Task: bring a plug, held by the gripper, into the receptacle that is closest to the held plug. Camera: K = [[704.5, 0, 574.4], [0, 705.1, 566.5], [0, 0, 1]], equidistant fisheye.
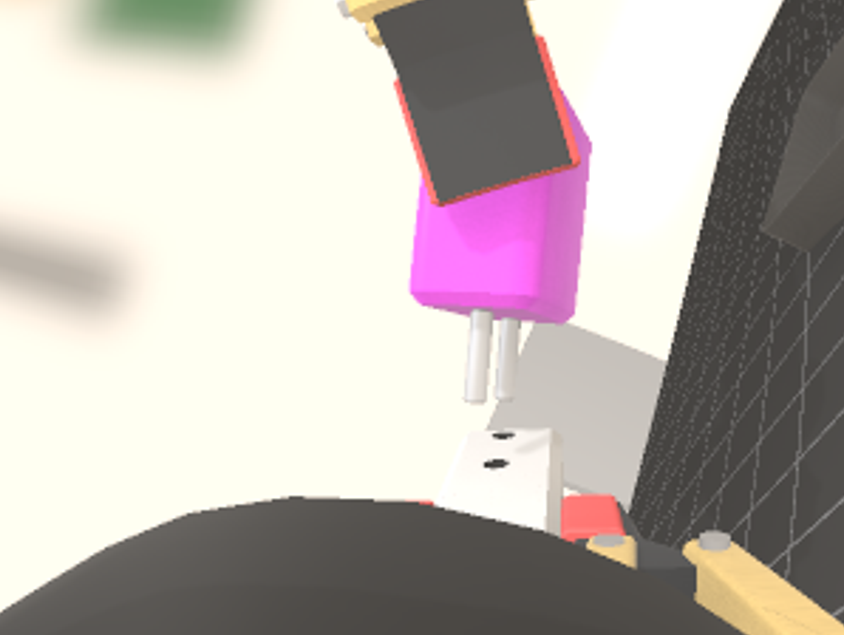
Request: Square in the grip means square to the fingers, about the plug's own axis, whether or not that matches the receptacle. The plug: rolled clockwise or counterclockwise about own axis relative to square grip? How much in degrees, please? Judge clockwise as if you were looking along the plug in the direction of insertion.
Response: Clockwise, 13°
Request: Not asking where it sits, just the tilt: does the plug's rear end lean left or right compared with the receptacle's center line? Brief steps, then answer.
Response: Tip at (490, 401)
30 mm back along its center line: (503, 255)
If it were straight, that would be at (481, 254)
The difference has a component of 21.8 px right
At about 5.1 px/mm, that's 21.8 / 5.1 = 4.3 mm
Its rear end leans asin(4.3 / 30) = 8° that way, so its tip points left
So: Right
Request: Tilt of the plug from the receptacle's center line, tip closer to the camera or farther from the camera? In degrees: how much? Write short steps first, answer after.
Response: If it were straight, the plug would be seen about 75° from end-on
It's seen about 87° from end-on
Its rear end leans 87 - 75 = 12° farther from the camera, so its tip points closer to the camera
So: Closer, 12°
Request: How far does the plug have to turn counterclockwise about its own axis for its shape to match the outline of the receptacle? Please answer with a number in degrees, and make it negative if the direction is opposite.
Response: 12
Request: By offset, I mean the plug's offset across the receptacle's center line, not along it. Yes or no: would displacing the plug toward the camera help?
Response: No
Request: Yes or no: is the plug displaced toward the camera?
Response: Yes
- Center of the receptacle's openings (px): (500, 448)
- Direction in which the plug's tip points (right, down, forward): [-0.10, 0.96, 0.27]
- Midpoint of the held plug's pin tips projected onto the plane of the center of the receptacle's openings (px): (493, 456)
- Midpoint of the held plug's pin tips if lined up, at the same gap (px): (496, 395)
